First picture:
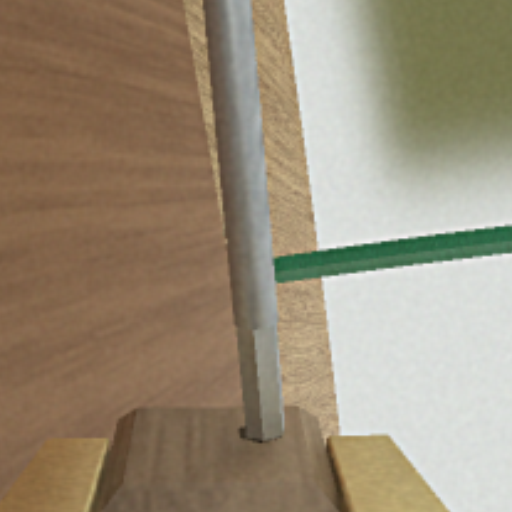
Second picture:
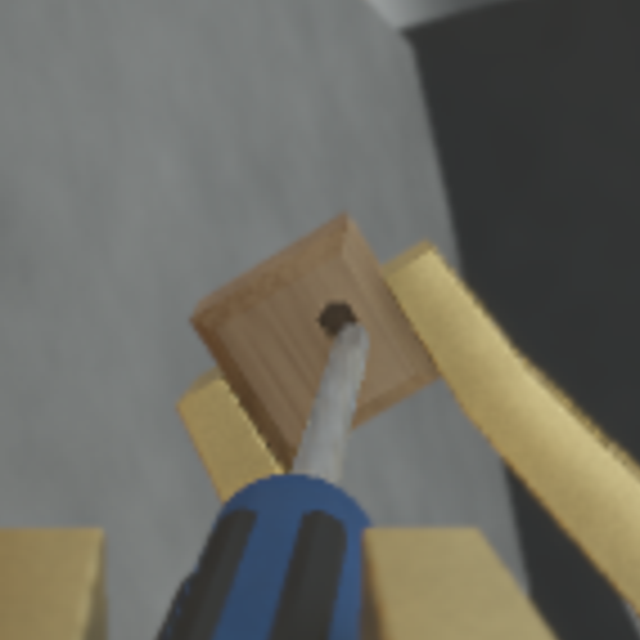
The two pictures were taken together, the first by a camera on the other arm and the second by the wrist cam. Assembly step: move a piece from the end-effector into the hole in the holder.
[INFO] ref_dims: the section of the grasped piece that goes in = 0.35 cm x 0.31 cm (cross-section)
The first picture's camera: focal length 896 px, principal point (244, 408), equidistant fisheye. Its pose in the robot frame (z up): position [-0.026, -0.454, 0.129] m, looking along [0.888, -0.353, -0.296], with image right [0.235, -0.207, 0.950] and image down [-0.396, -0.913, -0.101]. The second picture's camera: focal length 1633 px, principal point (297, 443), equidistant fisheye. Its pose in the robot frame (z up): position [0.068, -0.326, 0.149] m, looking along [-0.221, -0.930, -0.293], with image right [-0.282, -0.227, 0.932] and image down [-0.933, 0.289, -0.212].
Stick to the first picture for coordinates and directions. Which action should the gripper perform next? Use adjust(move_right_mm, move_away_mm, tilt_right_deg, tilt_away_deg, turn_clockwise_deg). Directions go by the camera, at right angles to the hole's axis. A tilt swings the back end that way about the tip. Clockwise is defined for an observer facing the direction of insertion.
adjust(-0.5, 2.3, 5, 1, -9)
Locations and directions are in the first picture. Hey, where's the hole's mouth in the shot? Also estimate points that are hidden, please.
(259, 432)
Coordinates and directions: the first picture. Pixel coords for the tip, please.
(266, 433)
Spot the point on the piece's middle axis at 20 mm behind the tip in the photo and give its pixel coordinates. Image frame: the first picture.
(245, 199)
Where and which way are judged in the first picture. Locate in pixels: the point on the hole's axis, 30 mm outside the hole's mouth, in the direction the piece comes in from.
(262, 81)
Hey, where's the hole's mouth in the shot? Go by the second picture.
(337, 320)
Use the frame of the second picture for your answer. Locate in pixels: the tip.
(353, 338)
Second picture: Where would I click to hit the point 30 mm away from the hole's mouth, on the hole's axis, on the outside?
(338, 378)
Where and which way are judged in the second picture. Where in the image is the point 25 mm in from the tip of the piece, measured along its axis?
(335, 403)
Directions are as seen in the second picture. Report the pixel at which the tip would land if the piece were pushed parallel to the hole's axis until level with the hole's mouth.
(352, 336)
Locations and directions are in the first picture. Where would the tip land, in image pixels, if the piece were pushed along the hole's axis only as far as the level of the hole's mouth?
(265, 444)
